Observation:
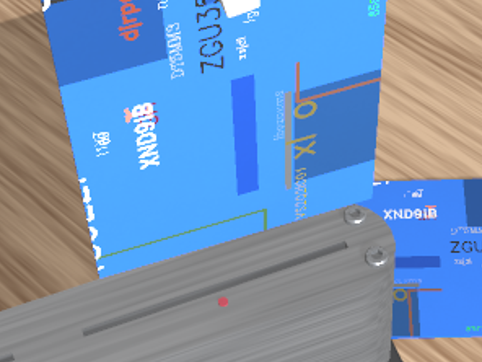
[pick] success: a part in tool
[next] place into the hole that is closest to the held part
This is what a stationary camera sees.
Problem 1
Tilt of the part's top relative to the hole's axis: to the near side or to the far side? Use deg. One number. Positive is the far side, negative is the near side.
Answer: 0.6
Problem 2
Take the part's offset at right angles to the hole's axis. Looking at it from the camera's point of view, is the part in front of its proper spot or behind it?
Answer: behind
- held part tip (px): (237, 236)
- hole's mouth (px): (216, 287)
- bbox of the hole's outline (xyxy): [83, 241, 346, 336]
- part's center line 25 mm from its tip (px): (232, 146)
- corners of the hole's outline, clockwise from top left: (83, 328), (342, 241), (346, 248), (86, 336)
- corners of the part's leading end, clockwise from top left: (105, 273), (363, 197), (365, 201), (107, 277)
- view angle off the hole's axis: 35.2°
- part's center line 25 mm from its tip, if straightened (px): (227, 148)
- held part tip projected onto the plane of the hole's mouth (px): (243, 279)
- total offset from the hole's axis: 5.4 mm
